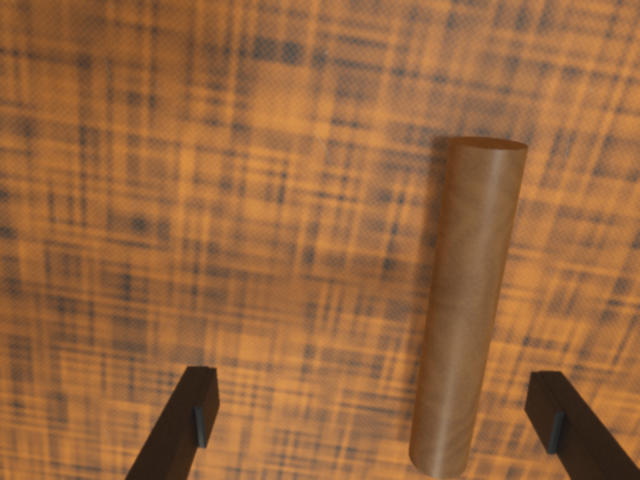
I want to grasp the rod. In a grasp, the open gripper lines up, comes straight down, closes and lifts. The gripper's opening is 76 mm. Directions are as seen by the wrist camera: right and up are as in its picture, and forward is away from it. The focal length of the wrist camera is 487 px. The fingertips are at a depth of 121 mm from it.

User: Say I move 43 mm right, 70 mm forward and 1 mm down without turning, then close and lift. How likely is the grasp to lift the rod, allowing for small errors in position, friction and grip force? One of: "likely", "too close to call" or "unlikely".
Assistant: unlikely

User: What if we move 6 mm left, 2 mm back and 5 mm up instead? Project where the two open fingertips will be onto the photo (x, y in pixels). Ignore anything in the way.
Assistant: (194, 369) and (506, 373)

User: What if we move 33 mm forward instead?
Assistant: (240, 354) and (481, 357)

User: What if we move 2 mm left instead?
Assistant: (211, 385) and (518, 390)

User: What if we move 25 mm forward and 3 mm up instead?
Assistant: (237, 352) and (492, 355)

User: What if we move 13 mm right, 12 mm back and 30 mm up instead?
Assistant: (265, 269) and (608, 271)

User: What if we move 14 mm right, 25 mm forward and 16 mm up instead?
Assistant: (282, 308) and (538, 310)
